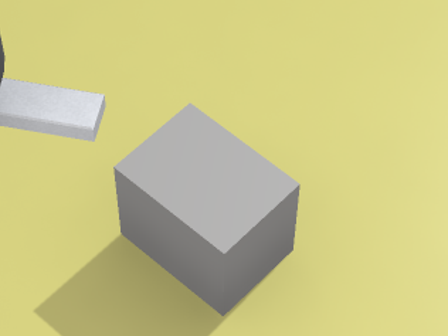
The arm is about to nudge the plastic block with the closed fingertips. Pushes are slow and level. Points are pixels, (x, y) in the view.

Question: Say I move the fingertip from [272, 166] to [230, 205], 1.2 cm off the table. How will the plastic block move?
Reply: It slides along with almost no turn.
